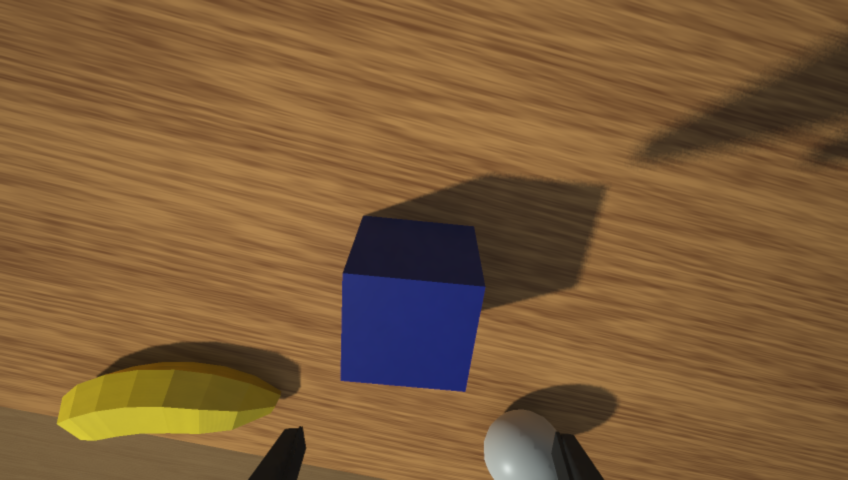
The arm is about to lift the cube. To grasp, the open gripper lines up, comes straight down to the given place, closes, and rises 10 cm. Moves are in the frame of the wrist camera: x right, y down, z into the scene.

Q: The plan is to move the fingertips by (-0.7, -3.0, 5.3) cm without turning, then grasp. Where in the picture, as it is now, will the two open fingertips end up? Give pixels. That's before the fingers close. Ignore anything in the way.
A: (324, 290) and (491, 292)

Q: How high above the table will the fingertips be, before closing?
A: 4.3 cm

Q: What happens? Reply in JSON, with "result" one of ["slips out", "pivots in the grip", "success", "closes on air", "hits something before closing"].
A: {"result": "success"}

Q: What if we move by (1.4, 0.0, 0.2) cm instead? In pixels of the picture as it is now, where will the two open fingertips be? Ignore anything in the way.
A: (364, 432) and (608, 437)

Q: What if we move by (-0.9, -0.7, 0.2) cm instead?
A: (270, 404) and (514, 408)

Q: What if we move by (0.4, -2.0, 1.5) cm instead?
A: (331, 341) and (549, 345)
